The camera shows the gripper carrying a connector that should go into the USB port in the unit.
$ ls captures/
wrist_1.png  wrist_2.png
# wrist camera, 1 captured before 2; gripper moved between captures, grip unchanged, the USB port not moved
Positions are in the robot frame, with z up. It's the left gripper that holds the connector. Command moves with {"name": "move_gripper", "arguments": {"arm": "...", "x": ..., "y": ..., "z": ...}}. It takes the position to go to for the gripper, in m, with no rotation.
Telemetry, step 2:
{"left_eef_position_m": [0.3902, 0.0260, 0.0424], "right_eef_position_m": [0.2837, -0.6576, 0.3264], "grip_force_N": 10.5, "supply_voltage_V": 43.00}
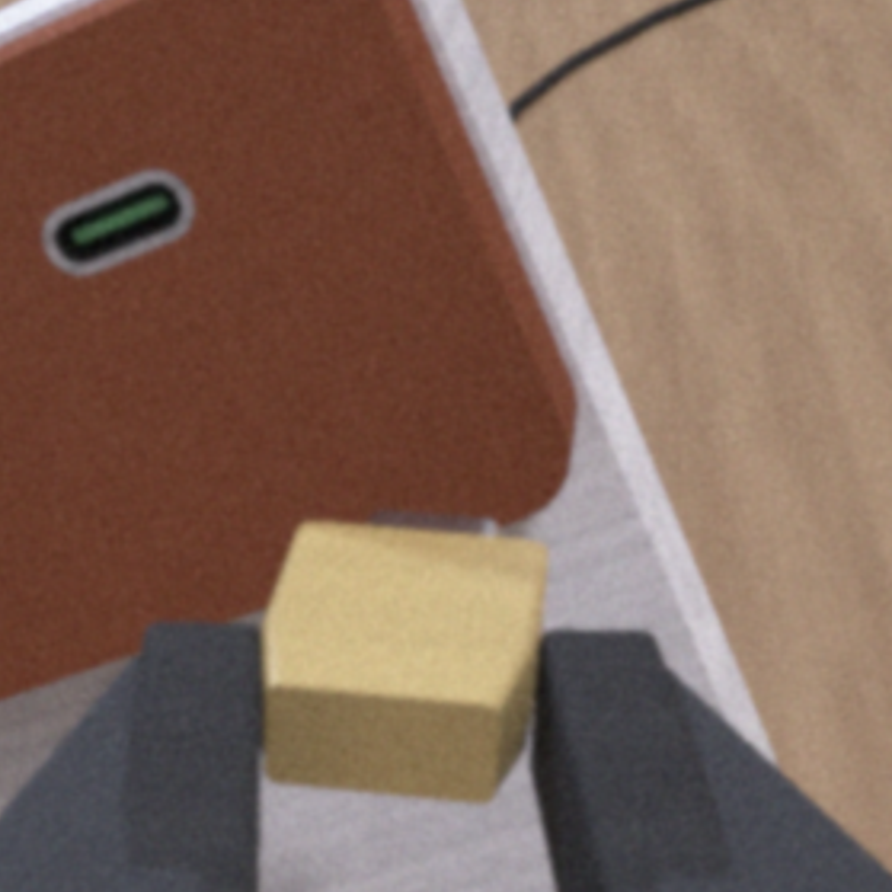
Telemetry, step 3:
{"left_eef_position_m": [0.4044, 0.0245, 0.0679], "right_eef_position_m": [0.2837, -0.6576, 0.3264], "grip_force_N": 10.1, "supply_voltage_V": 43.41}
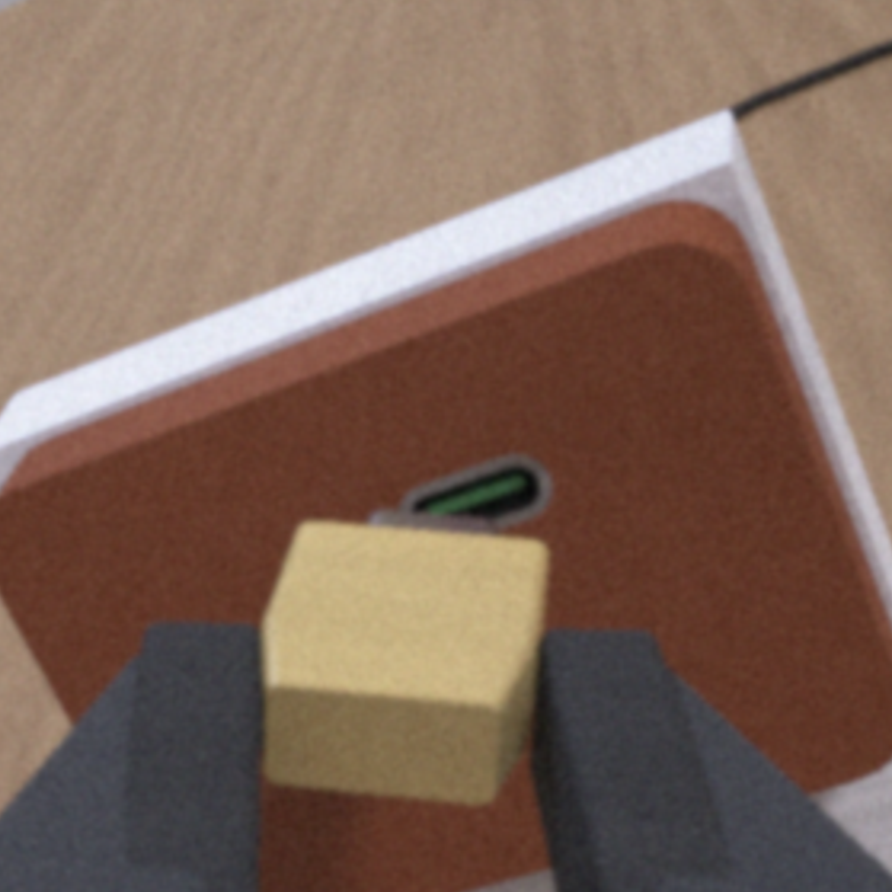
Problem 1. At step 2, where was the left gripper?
[0.3902, 0.0260, 0.0424]
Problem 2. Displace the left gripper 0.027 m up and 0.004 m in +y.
{"name": "move_gripper", "arguments": {"arm": "left", "x": 0.4044, "y": 0.0285, "z": 0.0949}}
